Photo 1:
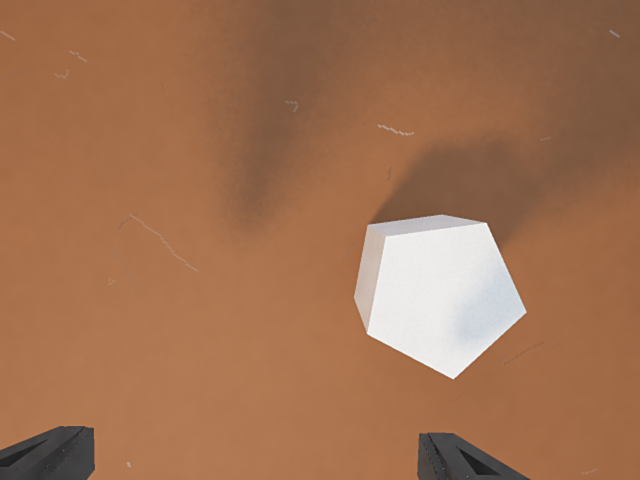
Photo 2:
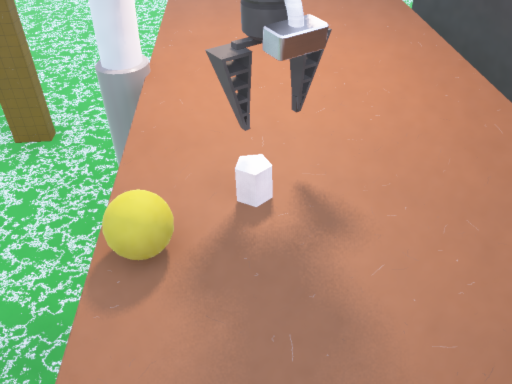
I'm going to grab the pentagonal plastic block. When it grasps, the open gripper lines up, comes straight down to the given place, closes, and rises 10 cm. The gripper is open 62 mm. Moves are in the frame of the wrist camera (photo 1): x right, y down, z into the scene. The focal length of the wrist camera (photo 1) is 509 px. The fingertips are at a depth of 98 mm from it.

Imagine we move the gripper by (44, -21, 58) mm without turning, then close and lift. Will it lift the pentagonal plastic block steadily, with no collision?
Yes

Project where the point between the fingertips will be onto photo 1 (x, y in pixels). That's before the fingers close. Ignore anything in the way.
(424, 305)

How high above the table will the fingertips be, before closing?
14 mm

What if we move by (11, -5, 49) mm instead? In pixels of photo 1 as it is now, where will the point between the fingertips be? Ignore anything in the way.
(315, 364)
